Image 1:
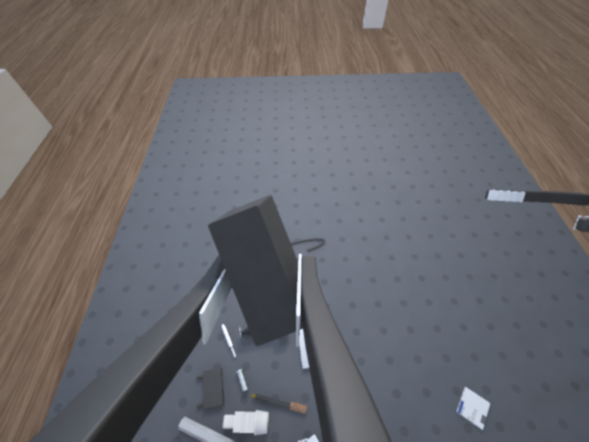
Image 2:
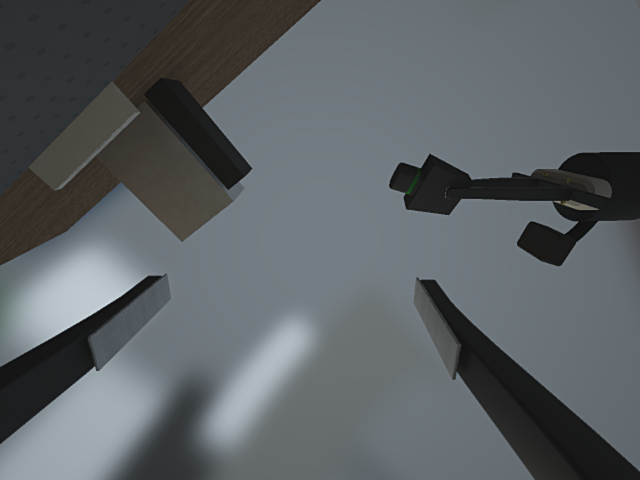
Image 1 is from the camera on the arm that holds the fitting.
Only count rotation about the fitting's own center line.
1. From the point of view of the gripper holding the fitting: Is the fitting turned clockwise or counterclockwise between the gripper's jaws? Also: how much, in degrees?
22.2° counterclockwise
